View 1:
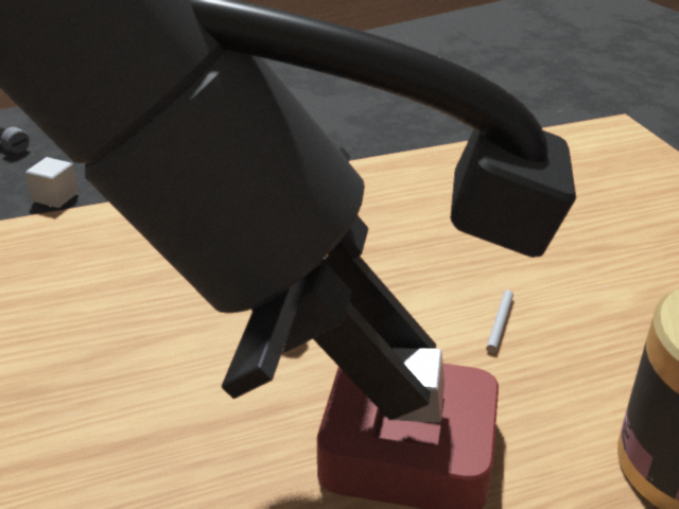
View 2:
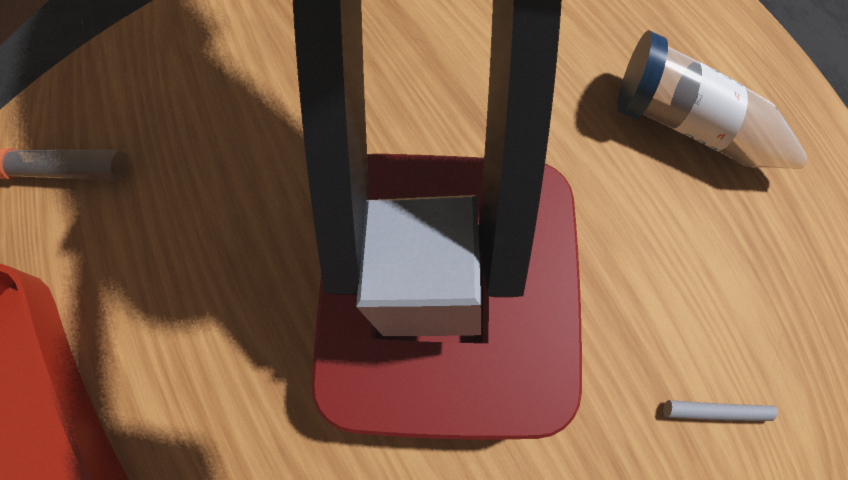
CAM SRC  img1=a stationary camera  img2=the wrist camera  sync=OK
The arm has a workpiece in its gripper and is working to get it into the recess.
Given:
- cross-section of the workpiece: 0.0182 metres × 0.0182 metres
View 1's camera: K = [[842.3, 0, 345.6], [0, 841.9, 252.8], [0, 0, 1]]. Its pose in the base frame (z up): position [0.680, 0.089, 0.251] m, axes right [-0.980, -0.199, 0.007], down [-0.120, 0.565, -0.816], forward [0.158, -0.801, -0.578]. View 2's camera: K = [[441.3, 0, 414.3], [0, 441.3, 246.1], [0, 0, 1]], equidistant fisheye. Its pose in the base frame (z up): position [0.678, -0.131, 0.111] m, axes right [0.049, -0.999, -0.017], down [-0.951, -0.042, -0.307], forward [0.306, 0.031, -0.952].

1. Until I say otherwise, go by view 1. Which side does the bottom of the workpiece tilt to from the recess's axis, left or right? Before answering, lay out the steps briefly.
Bottom at (418, 402)
20 mm back along its center line: (413, 366)
If it were straight, that would be at (421, 362)
The difference has a component of 7.3 px left
At about 2.86 px/mm, that's 7.3 / 2.86 = 2.6 mm
Its top leans asin(2.6 / 20) = 7° that way, so its bottom points right
So: Right

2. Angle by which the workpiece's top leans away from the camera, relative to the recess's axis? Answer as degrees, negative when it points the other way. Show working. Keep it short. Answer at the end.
If it were straight, the workpiece would be seen about 45° from end-on
It's seen about 38° from end-on
Its top leans 45 - 38 = 7° closer to the camera, so its bottom points farther from the camera
So: -7

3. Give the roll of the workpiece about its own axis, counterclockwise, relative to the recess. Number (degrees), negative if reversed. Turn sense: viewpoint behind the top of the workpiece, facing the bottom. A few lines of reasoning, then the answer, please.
Across its bottom, its midline runs from (395, 401) to (440, 403)
Matched to the recess, that would run from (395, 401) to (440, 404)
So it's rolled about 2° counterclockwise
So: 2
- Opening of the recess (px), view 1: (408, 417)
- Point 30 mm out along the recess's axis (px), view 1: (412, 357)
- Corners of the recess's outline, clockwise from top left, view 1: (381, 389), (444, 398), (437, 446), (370, 436)
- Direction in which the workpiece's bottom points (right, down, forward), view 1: [0.14, 0.74, 0.66]
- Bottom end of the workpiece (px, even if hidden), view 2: (432, 290)
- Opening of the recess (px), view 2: (431, 284)
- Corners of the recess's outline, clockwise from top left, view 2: (378, 227), (489, 232), (488, 343), (370, 338)
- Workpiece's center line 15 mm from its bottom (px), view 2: (422, 260)
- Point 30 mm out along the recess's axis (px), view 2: (436, 237)
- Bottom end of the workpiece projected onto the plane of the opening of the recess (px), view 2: (431, 298)
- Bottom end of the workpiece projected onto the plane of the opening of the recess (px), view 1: (416, 418)
